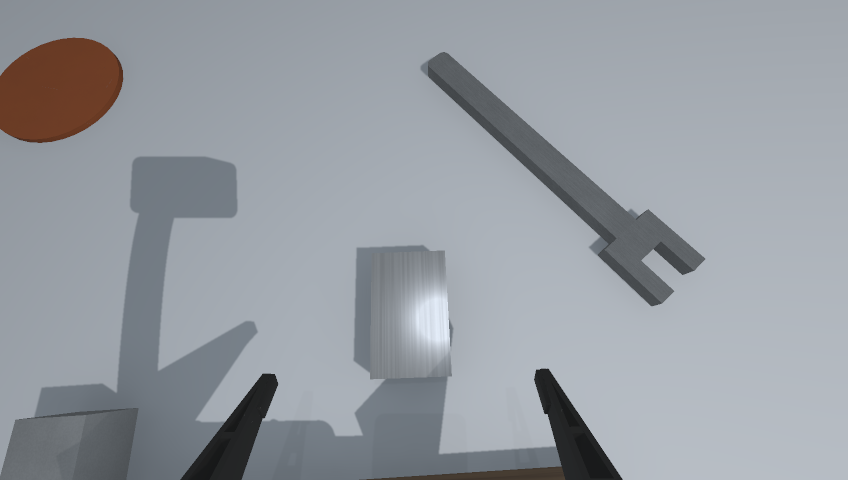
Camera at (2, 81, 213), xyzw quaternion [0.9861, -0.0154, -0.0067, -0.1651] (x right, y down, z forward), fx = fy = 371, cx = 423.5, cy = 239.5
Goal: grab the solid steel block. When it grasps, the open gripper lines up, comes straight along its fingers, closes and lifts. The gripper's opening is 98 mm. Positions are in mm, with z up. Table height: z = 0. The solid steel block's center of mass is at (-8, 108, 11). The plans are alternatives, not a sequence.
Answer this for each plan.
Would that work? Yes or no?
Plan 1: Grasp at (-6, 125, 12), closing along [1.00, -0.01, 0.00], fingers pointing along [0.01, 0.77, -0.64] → Yes
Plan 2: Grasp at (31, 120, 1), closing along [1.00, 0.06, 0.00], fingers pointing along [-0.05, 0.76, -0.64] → No
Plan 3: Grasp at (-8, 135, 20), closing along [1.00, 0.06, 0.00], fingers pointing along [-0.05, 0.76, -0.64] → Yes
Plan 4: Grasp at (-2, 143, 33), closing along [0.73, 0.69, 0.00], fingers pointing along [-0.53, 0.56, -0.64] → No
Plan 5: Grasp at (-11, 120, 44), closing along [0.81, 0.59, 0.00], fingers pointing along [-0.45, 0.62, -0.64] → No
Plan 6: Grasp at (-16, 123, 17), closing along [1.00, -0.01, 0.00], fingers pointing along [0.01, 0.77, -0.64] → Yes
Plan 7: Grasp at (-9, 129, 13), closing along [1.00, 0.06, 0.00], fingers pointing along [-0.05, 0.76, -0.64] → Yes
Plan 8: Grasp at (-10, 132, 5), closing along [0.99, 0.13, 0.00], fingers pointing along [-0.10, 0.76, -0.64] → Yes
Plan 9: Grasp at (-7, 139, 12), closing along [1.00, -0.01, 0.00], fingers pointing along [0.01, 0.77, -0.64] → Yes
